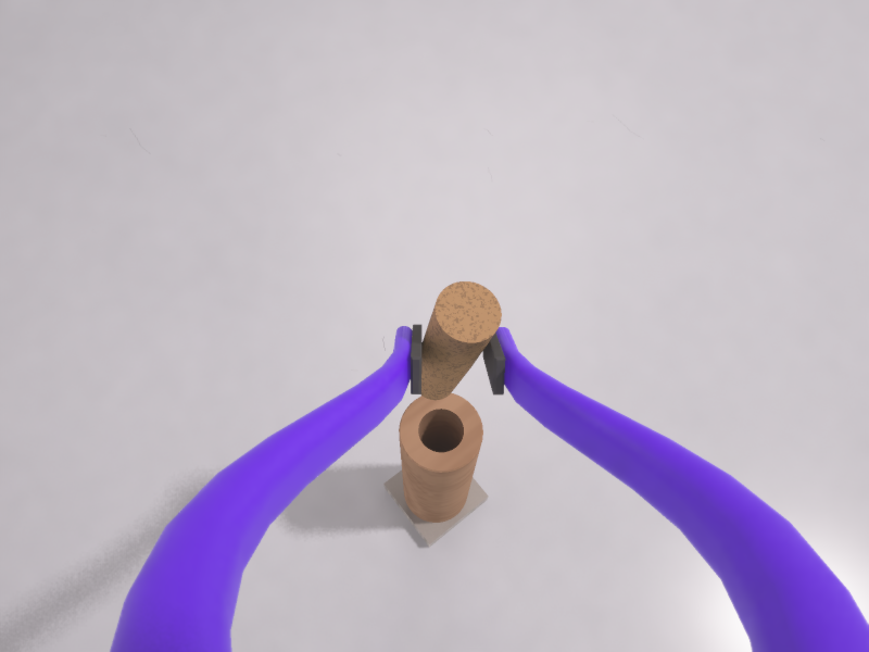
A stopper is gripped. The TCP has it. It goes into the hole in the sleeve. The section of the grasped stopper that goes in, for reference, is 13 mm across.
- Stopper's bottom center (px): (434, 379)
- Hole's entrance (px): (441, 430)
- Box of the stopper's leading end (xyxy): [413, 359, 455, 400]
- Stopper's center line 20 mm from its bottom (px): (448, 351)
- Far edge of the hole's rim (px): (442, 408)
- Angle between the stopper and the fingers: 41°
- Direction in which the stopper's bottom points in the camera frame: [-0.17, 0.40, 0.90]
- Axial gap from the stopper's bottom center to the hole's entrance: 2.50 cm
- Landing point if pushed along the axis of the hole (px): (432, 413)
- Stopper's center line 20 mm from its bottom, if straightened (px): (436, 345)
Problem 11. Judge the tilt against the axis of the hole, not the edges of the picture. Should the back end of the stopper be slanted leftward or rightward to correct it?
It should be slanted leftward.
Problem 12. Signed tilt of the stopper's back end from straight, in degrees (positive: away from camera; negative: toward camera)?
-3°
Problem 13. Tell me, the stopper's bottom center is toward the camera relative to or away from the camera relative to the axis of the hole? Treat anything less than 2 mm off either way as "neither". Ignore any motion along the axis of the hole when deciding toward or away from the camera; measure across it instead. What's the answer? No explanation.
Away
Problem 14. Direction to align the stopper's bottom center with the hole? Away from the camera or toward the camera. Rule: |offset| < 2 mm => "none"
Toward
